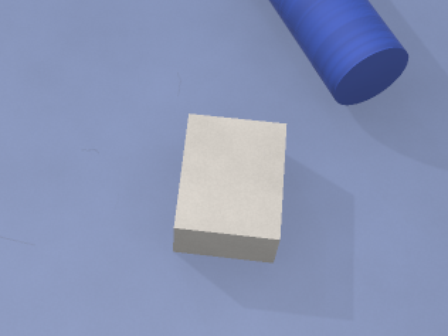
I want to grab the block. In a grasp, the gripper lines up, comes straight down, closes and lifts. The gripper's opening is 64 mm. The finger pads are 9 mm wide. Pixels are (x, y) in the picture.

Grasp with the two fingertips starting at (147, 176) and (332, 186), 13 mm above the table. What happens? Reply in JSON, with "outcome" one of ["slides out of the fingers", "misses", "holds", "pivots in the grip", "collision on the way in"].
{"outcome": "holds"}
